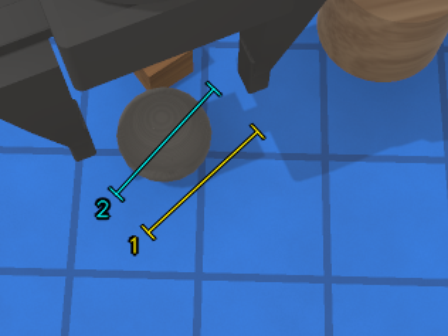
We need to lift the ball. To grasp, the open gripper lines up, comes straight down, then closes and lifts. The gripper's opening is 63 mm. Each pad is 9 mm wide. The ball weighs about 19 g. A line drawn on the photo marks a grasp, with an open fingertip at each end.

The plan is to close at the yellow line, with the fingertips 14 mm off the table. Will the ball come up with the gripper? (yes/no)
no
